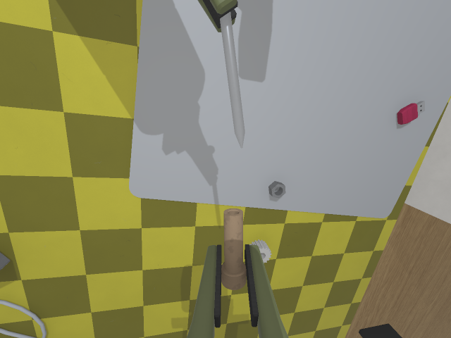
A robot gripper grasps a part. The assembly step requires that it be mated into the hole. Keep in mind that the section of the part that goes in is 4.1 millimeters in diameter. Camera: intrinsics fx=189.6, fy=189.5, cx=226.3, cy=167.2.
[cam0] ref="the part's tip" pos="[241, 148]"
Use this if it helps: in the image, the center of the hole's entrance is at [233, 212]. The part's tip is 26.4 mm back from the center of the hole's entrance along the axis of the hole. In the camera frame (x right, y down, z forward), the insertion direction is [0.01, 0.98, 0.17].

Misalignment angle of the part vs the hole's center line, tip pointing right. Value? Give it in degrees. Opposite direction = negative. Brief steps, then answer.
Tip at [241, 148]
30 mm back along its center line: [231, 68]
If it were straight, that would be at [242, 67]
The difference has a component of 10.4 px left
At about 2.68 px/mm, that's 10.4 / 2.68 = 3.9 mm
Its back end leans asin(3.9 / 30) = 7° that way, so its tip points right
Answer: 7
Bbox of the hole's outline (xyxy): [228, 209, 238, 214]
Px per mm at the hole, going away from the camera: 1.0
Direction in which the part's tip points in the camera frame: [0.14, 0.98, 0.17]
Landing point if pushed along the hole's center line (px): [241, 210]
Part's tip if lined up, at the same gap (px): [233, 148]
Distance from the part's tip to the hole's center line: 3.8 mm
